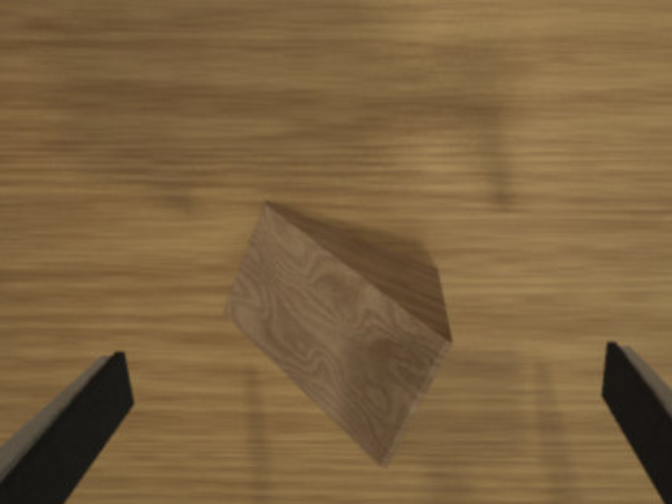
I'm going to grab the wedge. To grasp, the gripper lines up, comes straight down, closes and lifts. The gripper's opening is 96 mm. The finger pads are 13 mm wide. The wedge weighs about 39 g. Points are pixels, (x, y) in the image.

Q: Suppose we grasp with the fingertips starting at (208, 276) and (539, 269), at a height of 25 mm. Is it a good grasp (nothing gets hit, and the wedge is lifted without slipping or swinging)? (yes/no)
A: no
